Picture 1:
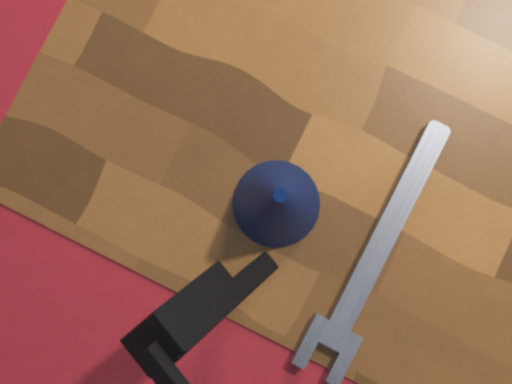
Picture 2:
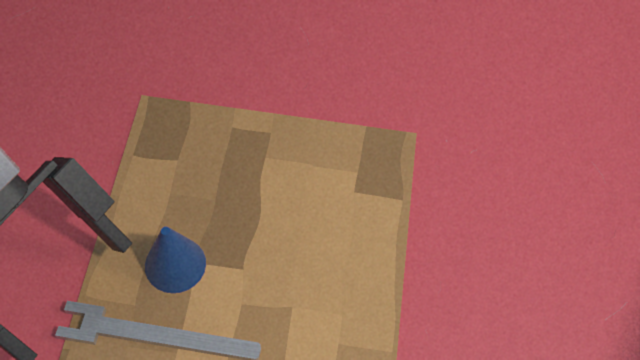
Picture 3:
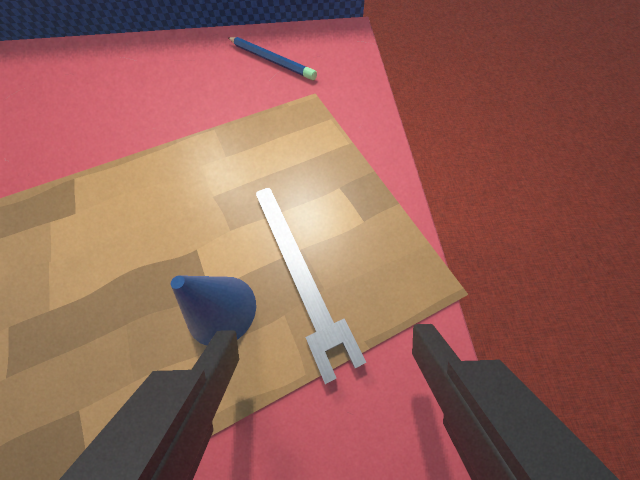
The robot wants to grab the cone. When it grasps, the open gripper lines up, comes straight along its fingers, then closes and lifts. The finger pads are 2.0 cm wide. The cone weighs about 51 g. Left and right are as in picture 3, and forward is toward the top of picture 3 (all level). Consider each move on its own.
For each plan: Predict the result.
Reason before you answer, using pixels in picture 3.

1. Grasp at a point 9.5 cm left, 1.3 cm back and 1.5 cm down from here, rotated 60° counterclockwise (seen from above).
Open fingertips: (101, 460) and (218, 297)
Their height above the table: 2.6 cm
Way in: a finger hits the cone at (213, 291).
Answer: A finger hits the cone on the way in.

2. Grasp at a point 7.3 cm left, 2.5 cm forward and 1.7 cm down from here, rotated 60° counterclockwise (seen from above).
Open fingertips: (164, 379) and (258, 247)
Their height above the table: 2.5 cm
Way in: clear.
The fingers overlap it by 1.9 cm from their tips.
Width at the pads: 3.3 cm
Once gripped, the pads press on it about 25° from head-on.
Weight: about 51 g
Center of mass: (211, 303)
The pads can hold that.
Answer: It's held firmly, and lifts cleanly.

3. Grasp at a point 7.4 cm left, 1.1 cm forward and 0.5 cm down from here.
Open fingertips: (122, 326) and (284, 321)
Their height above the table: 3.7 cm
Way in: clear.
The fingers overlap it by 0.3 cm from their tips.
They only catch its edge, so the first finger pushes it aside.
Answer: A finger catches its edge, and pushes it aside.

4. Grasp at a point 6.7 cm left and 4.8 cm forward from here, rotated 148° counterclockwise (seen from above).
Open fingertips: (167, 231) and (285, 301)
Their height above the table: 4.2 cm
Way in: clear.
Between the pads: nothing. They close 0.7 cm short of it.
Answer: The fingers miss it, and close on air.

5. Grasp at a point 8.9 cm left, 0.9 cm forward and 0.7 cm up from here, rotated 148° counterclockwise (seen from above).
Open fingertips: (108, 283) and (235, 373)
Their height above the table: 4.9 cm
Way in: clear.
The fingers overlap it by 3.1 cm from their tips.
Width at the pads: 1.2 cm
Once gripped, the pads press on it about 25° from head-on.
Weight: about 51 g
Center of mass: (211, 303)
The pads can hold that.
Answer: It's held firmly, and lifts cleanly.

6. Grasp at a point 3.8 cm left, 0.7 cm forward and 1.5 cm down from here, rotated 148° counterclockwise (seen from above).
Open fingertips: (205, 296) and (333, 378)
Their height above the table: 2.6 cm
Way in: a finger hits the cone at (196, 276).
Answer: A finger hits the cone on the way in.
